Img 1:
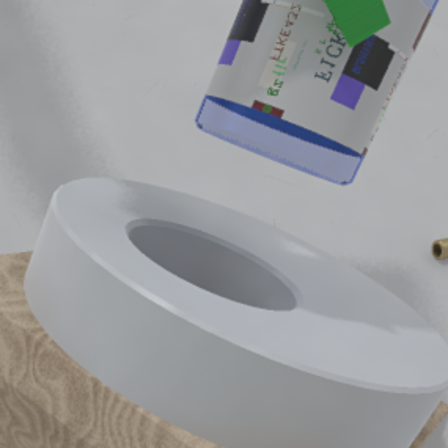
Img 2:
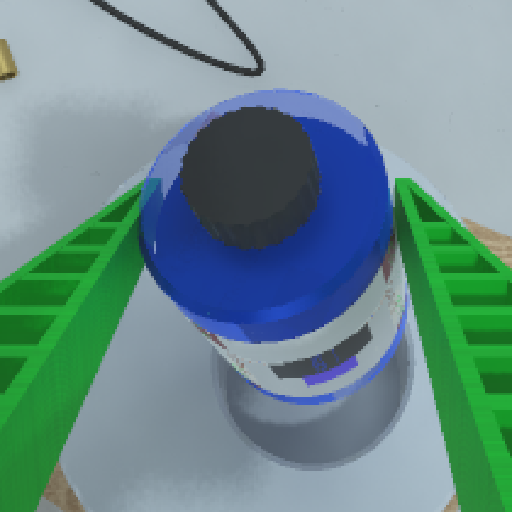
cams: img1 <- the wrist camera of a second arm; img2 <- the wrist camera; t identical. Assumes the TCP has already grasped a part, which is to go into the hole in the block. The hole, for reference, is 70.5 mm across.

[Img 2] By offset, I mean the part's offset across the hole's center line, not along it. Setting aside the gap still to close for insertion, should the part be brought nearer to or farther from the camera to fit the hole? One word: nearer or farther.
nearer
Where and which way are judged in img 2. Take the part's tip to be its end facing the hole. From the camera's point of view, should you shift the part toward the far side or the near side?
The near side
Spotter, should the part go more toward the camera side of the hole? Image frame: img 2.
Yes
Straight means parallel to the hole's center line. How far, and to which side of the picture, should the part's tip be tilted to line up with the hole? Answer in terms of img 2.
9.9° to the left
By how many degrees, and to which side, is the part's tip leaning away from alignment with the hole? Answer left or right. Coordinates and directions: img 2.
9.9 degrees, right
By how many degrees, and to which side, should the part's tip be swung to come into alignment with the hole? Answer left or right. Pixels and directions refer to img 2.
9.9 degrees, left
